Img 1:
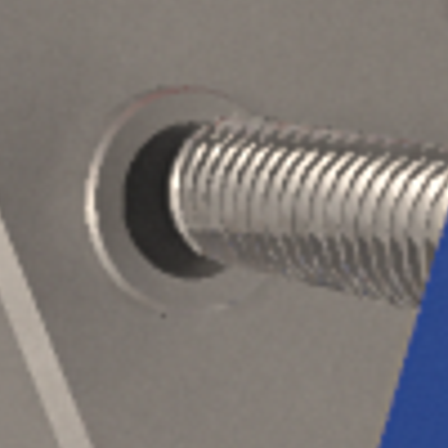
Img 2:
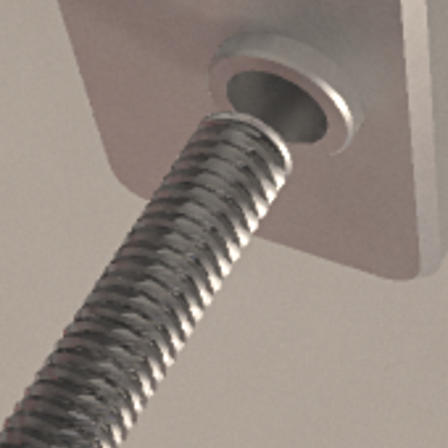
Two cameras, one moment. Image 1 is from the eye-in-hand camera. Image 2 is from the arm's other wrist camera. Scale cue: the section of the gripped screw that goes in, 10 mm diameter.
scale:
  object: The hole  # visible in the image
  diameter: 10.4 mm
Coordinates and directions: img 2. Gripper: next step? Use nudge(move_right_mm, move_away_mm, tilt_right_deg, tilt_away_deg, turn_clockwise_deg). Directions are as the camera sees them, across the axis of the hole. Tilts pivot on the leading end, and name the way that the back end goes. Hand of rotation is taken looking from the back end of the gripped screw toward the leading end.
nudge(0.5, -0.8, 1, 6, 0)
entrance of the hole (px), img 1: [193, 200]
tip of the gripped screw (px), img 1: [233, 188]
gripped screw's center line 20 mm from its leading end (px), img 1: [395, 221]
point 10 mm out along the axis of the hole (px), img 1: [266, 199]
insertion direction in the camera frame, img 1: [-0.53, 0.04, 0.84]
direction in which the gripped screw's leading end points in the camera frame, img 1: [-0.54, -0.07, 0.84]
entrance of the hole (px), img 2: [276, 107]
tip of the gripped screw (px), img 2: [246, 146]
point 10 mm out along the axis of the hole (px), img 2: [225, 190]
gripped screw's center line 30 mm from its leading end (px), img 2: [92, 387]
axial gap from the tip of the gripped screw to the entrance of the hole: 5 mm
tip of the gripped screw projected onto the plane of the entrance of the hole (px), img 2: [269, 108]
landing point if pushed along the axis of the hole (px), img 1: [200, 189]
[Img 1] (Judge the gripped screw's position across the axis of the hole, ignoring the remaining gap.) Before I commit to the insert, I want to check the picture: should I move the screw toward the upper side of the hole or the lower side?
Move it toward the lower side in the picture.
